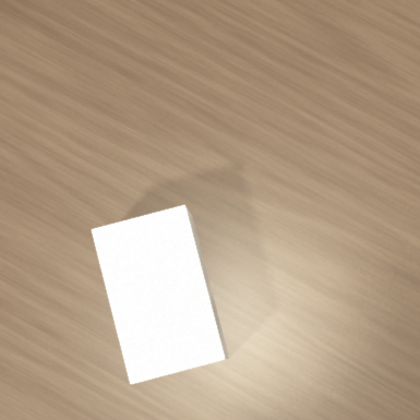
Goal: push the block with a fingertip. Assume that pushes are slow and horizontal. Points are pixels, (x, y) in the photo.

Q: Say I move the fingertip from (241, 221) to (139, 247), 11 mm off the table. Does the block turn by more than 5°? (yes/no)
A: yes
